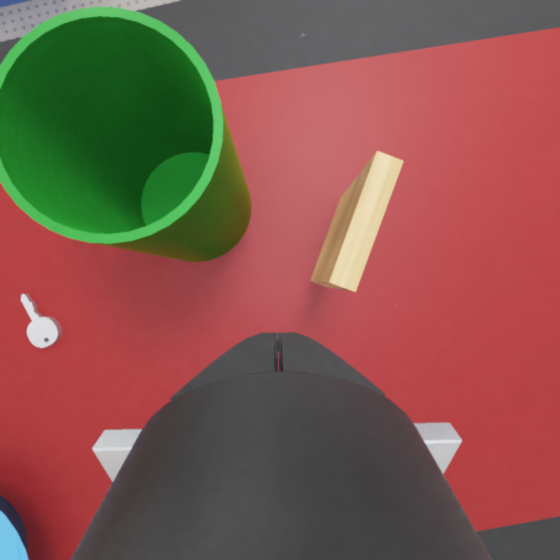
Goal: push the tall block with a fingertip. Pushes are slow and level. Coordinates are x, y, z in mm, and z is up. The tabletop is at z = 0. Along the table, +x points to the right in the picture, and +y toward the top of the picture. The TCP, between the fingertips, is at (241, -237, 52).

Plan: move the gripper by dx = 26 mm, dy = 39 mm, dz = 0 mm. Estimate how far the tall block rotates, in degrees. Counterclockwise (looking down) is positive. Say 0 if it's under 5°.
0

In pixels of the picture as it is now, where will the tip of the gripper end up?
(326, 273)

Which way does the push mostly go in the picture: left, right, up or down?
up

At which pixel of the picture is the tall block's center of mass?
(346, 234)

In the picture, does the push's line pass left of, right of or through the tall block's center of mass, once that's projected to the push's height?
Through it

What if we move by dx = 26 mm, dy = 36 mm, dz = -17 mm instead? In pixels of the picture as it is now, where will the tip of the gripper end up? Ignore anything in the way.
(319, 277)

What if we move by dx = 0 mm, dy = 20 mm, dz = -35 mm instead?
(277, 300)

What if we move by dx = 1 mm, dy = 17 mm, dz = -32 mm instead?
(278, 306)

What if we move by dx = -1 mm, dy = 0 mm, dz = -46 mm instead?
(276, 326)

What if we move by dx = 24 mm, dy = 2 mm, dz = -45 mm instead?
(310, 324)

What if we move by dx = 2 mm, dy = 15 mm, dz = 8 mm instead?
(281, 319)
